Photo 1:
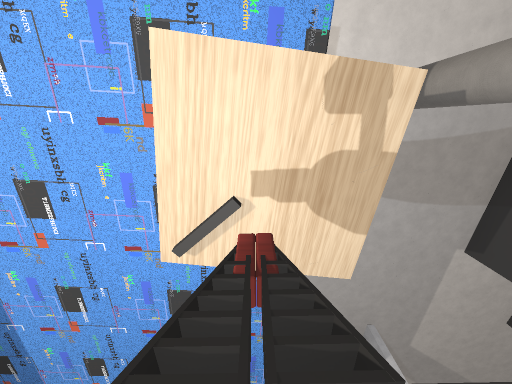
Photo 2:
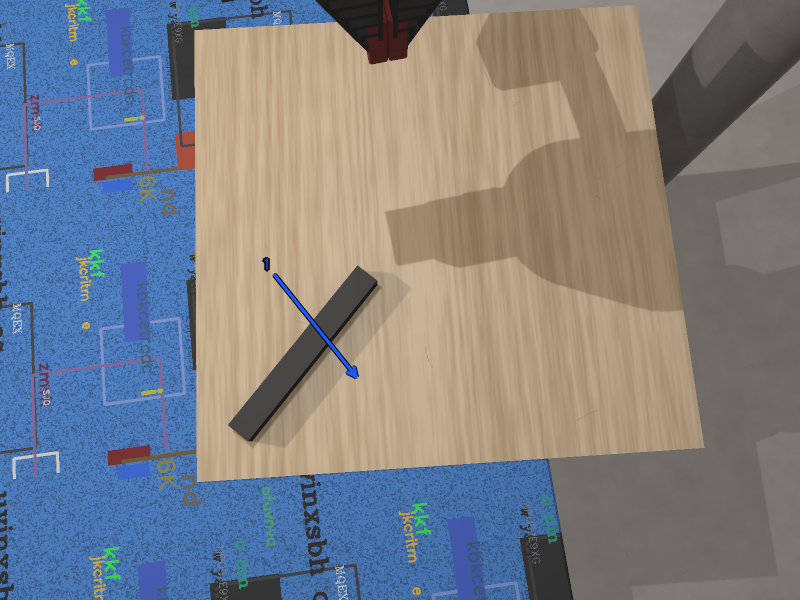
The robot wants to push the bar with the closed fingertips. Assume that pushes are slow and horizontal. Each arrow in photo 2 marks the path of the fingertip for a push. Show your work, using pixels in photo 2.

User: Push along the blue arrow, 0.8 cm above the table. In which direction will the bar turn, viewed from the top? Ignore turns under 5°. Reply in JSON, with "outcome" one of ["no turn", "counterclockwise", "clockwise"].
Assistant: Center of mass: [305, 352]
Path: [274, 275] to [355, 376]
Looking along the push, its line passes 1.7 cm left of the center of mass.
Pushing on the left turns it clockwise.
Answer: {"outcome": "clockwise"}
